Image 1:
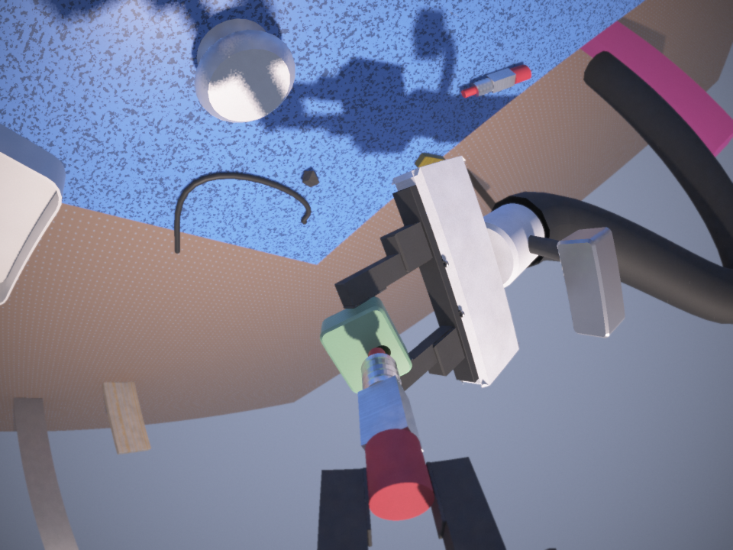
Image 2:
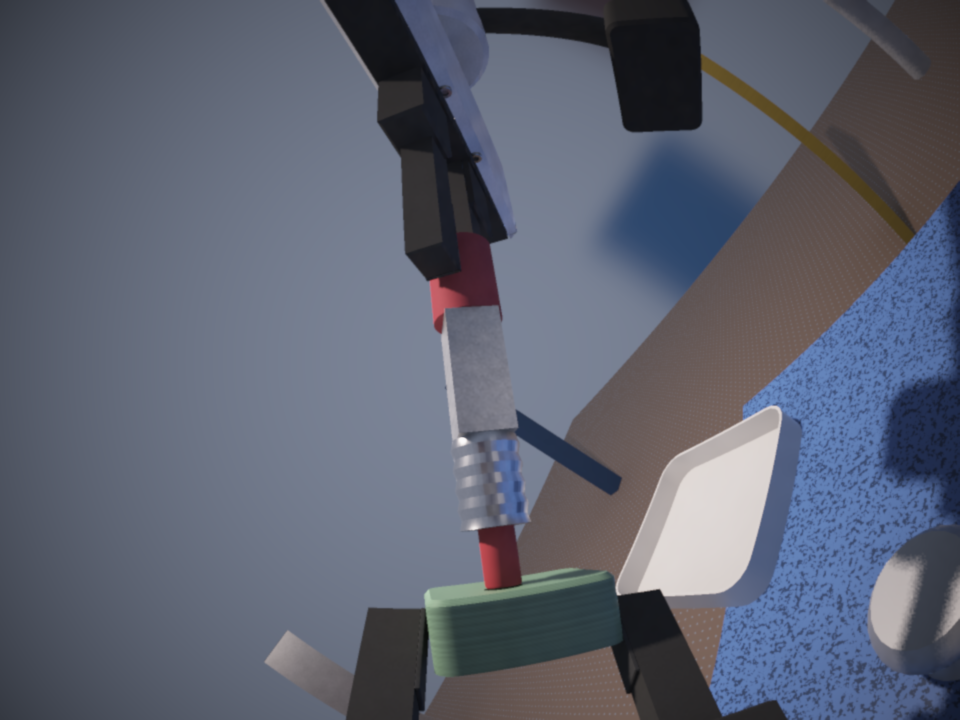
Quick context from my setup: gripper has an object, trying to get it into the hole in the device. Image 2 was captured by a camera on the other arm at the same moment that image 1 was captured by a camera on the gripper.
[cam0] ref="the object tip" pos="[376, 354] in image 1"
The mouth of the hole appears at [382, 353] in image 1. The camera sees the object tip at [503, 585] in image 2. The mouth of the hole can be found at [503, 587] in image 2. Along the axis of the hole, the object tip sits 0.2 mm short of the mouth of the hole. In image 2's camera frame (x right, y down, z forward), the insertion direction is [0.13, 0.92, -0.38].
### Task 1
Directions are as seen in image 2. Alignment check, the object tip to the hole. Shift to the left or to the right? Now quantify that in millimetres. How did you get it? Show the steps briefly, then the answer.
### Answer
Tip at [503, 585], hole at [503, 587]
Gap along the axis ≈ 0.2 mm
Pushed straight in, it lands at [503, 586]
Its miss has a component of 0.6 px to the right
Scale that way ≈ 4.45 px/mm
Offset = 0.6 / 4.45 = 0.1 mm
Answer: Left, 0.1 mm

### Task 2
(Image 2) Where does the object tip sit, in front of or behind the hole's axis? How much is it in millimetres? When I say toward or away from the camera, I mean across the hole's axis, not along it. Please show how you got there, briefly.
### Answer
Image 2: tip at [503, 585], hole at [503, 587]
Image 1: tip at [376, 354], hole at [382, 353]
Let g be the gap along the axis, d the offset away from image 2's camera, and s the offset to the right in image 2
s ≈ 0.1 mm
In image 2 it looks 0.4 mm out along the axis: 0.99 g + 0.1 d = 0.4
In image 1 it looks -2.7 mm across the axis (right is positive): -0.99 d - 0.11 s = -2.7
Solving: g = 0.1 mm, d = 2.7 mm
Answer: Behind, 2.7 mm
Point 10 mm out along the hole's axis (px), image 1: [384, 363]
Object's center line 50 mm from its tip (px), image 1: [387, 418]
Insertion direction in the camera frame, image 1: [-0.05, -0.27, 0.96]
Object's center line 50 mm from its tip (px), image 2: [476, 382]
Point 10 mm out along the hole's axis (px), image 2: [497, 544]
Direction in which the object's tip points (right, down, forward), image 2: [0.13, 0.92, -0.38]
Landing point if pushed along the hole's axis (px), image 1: [376, 354]

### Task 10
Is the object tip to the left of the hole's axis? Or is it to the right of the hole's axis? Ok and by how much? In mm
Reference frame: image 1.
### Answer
Left, 2.7 mm

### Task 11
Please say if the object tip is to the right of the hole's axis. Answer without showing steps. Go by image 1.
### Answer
No
